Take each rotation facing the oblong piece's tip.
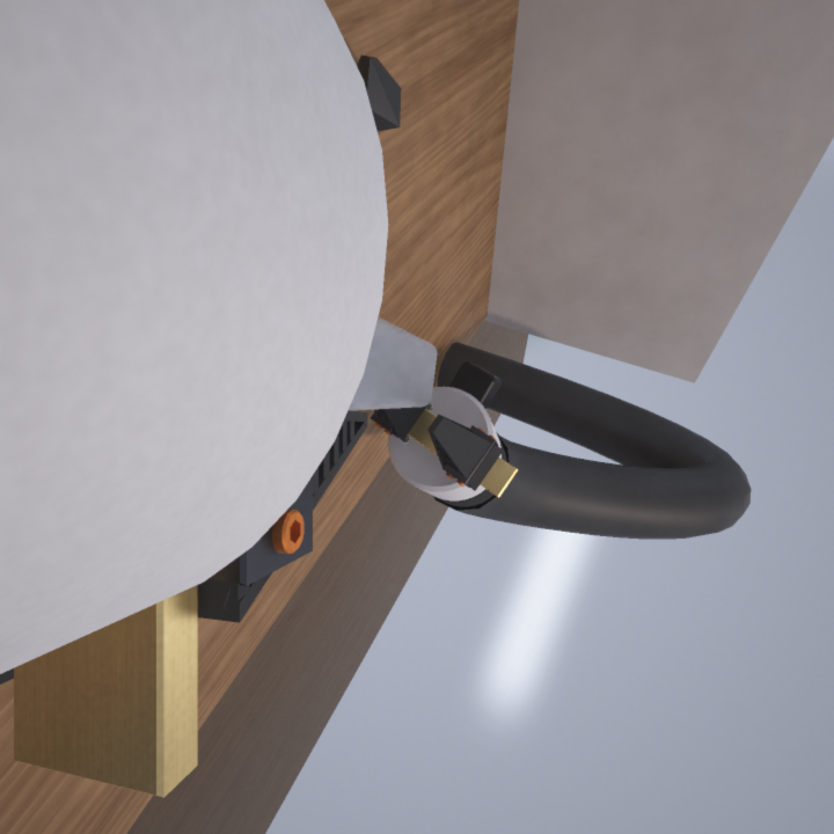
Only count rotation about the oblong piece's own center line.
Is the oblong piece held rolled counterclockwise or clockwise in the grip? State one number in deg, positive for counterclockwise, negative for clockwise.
8
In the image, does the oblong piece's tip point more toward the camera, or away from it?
Away
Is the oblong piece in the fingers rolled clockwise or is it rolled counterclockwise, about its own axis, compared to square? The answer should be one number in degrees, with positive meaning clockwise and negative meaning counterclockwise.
-8
